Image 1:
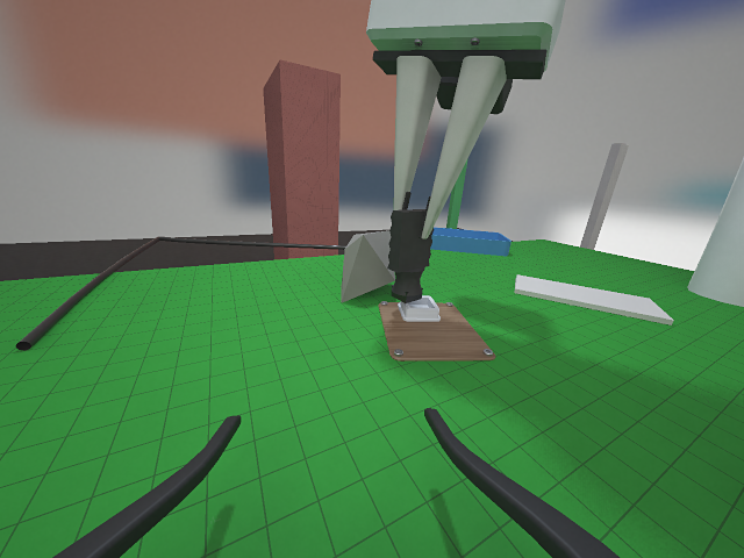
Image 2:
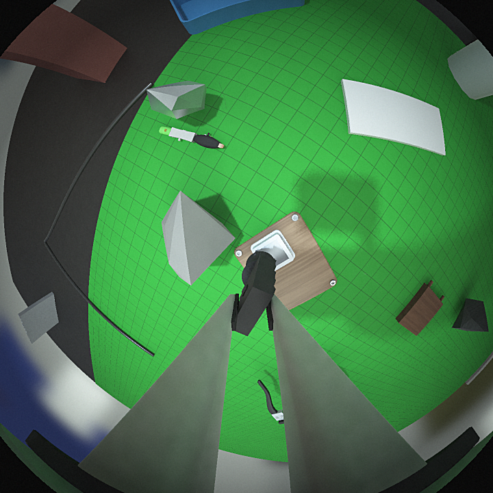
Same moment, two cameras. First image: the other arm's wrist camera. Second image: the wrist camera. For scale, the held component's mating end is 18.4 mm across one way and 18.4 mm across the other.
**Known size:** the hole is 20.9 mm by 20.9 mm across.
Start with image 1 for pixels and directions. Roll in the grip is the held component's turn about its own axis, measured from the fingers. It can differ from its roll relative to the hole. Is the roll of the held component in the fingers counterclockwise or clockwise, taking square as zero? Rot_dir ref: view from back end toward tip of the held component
clockwise

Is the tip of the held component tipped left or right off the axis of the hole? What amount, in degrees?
right, 1 deg

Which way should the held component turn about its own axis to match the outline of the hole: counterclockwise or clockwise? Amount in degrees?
clockwise, 31 deg

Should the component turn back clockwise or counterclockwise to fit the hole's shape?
clockwise

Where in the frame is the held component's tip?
[406, 297]

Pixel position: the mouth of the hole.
[419, 302]

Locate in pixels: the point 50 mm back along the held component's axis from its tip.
[411, 239]

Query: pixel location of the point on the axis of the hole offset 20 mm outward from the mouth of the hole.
[422, 280]

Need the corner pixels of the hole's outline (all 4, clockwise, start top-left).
[405, 297], [428, 297], [434, 307], [409, 307]

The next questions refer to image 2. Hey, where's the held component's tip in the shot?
[261, 262]

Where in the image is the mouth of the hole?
[272, 255]

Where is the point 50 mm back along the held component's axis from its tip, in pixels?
[254, 292]

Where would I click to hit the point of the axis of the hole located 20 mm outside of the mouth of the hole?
[272, 263]

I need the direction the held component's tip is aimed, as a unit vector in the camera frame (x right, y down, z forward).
[0.15, -0.30, 0.94]

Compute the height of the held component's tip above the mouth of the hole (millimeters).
3.9 mm

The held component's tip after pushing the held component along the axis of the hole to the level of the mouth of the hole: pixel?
[261, 261]

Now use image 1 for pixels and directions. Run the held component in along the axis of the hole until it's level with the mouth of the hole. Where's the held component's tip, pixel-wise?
[405, 301]
